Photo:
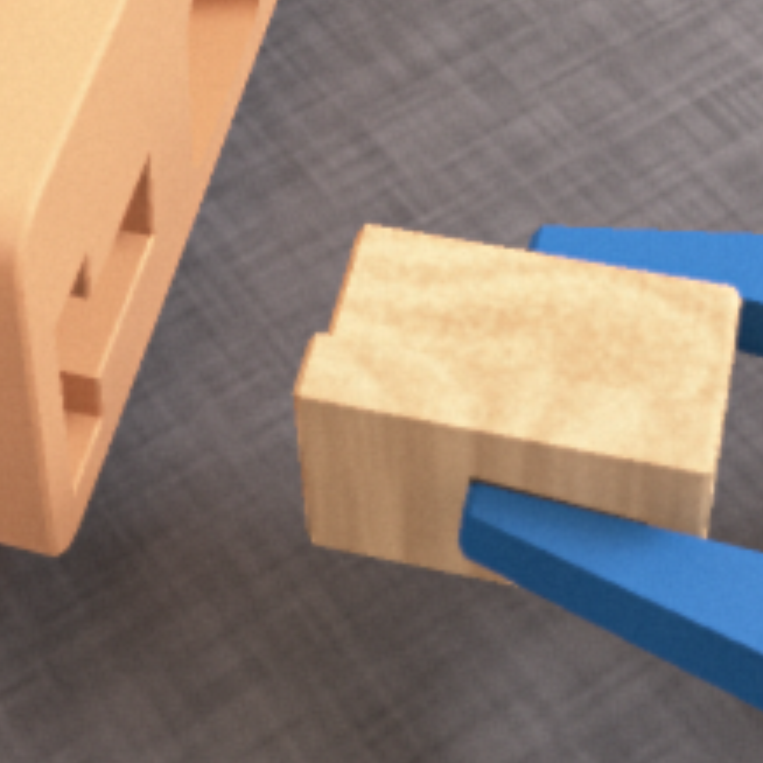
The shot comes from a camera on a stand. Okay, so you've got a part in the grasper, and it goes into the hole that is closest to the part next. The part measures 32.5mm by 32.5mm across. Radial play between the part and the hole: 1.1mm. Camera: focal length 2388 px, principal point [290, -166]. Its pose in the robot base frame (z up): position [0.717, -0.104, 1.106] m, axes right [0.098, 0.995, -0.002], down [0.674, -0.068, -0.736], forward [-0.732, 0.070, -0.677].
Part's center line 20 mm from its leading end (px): [487, 389]
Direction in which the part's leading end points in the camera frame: [-0.97, -0.13, 0.22]
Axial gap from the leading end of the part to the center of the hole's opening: 29.5 mm
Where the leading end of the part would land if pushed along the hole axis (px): [107, 310]
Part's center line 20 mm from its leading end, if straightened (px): [487, 395]
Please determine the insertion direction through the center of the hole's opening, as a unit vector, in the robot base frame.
[-0.35, -0.94, 0.00]
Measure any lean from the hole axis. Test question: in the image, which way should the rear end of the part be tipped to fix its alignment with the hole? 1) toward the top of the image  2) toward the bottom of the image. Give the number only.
2
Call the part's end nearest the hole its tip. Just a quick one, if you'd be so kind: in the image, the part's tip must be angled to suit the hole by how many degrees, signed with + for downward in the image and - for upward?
-2.1°
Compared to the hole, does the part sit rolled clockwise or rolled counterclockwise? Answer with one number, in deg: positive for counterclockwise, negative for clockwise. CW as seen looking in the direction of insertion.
1.1
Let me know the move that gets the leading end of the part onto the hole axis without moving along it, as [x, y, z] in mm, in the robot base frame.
[-1.1, 0.4, 0.4]
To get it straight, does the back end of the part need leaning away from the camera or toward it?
Away from the camera
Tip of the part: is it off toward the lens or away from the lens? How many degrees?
Away from the lens, 2.3°
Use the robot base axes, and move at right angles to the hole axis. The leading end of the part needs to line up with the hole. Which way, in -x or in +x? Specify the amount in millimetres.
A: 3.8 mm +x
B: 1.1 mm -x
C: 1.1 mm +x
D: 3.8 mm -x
B
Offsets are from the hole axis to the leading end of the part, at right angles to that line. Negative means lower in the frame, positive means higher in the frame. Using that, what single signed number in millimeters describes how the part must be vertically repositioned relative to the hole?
+1.2 mm
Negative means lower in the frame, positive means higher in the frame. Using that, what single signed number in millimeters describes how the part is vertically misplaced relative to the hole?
-1.2 mm
